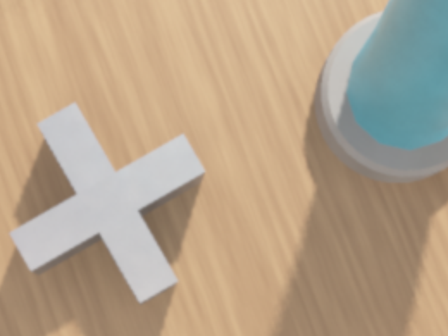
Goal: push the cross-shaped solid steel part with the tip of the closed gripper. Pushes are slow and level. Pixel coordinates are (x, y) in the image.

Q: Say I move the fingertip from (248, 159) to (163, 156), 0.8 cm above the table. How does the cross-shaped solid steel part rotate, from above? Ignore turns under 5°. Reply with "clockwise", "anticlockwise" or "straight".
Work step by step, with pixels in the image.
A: In the image, it goes mostly left.
The center of mass is at (108, 206).
The push's line passes above the center of mass.
Pushing left, above the center of mass, turns it counterclockwise.
Answer: anticlockwise
